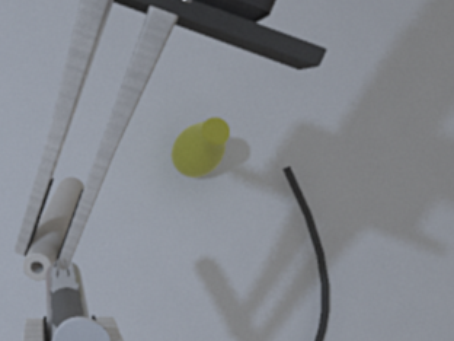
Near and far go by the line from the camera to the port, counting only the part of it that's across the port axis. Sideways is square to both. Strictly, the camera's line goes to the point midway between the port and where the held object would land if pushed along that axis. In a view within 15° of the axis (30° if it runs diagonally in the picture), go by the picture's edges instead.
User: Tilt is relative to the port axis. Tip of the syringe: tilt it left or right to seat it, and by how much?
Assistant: Right by 8°
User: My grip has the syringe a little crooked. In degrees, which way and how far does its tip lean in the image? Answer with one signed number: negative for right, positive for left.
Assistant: 8°
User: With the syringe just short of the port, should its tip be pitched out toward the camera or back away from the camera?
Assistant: Out toward the camera
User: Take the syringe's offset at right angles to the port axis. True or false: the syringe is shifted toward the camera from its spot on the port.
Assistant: True
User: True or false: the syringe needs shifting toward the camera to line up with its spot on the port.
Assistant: False
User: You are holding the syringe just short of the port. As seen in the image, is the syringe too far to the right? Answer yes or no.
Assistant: Yes
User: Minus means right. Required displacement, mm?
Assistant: 7 mm
